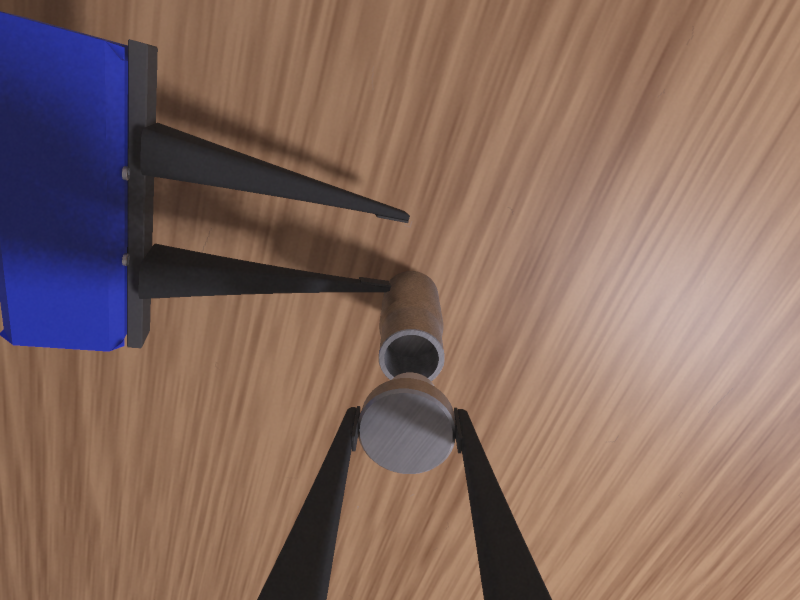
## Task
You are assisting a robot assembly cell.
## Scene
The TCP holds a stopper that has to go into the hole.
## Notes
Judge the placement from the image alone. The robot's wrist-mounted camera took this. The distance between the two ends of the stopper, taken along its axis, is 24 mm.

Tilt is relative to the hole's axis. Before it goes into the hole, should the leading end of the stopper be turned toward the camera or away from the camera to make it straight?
toward

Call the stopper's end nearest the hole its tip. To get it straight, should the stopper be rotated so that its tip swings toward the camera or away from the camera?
Toward the camera

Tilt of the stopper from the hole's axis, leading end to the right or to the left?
Right
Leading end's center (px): (410, 396)
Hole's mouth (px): (411, 359)
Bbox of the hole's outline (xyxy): [384, 334, 438, 382]
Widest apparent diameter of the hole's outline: 54 px
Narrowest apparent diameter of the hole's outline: 48 px
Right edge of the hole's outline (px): (438, 359)
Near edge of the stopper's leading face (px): (410, 372)
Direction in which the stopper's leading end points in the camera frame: [0.10, -0.30, 0.95]
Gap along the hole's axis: 27 mm
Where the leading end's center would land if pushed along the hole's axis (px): (410, 359)
